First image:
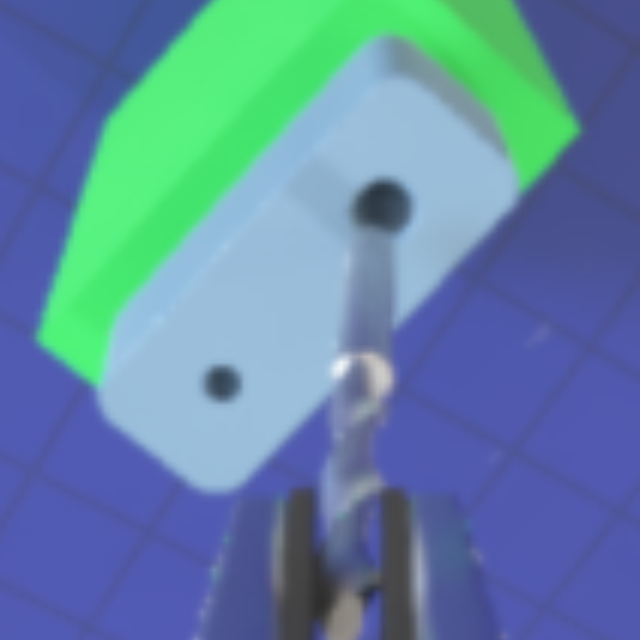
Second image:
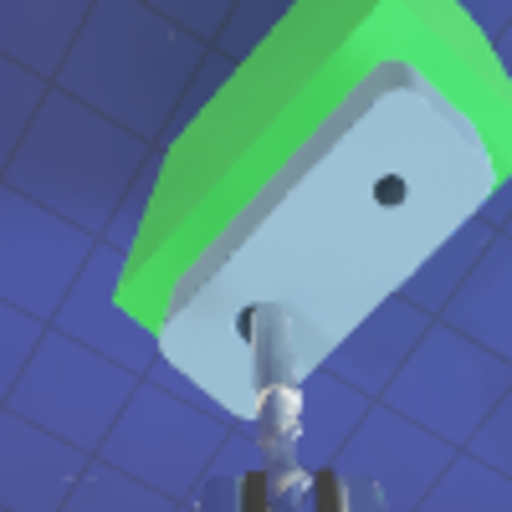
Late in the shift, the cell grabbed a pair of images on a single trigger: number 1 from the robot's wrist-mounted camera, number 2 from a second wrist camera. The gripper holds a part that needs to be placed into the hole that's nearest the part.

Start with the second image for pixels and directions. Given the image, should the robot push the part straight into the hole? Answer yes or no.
No. Swing the part's tail end 4 degrees left and 2 degrees away from the camera, pivoting on its leading end. Shift the part 1.4 mm left and 3.1 mm away from the camera. Then guide it straight in.
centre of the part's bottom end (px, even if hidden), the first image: [371, 248]
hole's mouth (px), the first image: [385, 211]
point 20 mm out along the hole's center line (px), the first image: [394, 276]
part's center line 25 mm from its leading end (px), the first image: [364, 345]
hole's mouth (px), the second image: [259, 326]
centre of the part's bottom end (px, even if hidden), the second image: [269, 319]
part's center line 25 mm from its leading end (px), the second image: [275, 384]
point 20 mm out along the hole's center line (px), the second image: [253, 381]
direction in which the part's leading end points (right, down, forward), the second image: [-0.06, -0.44, 0.90]
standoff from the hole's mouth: 4.0 mm
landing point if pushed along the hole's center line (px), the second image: [270, 309]
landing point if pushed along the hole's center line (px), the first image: [369, 235]
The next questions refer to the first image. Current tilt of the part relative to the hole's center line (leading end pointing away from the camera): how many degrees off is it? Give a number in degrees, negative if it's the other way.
-1
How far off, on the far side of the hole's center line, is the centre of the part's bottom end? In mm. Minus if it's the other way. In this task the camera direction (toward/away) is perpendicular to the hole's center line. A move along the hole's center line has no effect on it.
2.7
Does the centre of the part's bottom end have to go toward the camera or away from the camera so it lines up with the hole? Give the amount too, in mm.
2.7 mm toward
